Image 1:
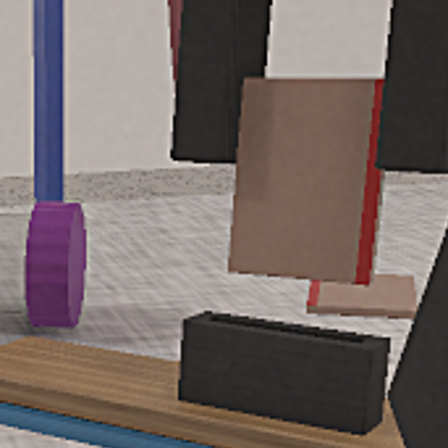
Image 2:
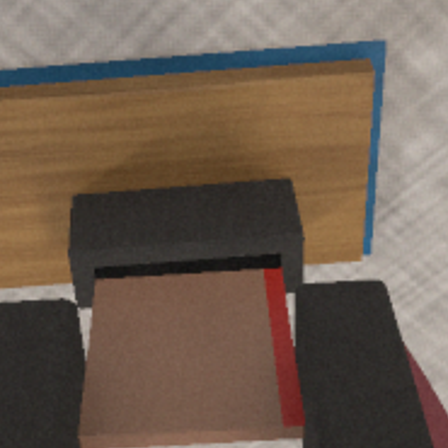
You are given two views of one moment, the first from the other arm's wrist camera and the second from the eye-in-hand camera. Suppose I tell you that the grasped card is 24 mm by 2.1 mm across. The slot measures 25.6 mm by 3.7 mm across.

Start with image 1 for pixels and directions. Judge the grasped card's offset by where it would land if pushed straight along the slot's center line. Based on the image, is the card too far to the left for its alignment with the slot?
No
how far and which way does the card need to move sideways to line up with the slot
1.5 mm left
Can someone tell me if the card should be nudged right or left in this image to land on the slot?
It should be nudged left.
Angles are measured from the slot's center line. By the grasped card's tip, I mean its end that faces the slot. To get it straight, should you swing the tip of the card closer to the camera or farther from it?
farther
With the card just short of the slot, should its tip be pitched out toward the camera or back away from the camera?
Back away from the camera
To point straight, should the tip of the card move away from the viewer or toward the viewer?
away
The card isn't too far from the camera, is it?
Yes, it is.
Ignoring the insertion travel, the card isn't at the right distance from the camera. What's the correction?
Bring it closer to the camera.
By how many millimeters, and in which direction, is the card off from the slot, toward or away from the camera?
4.2 mm away from the camera
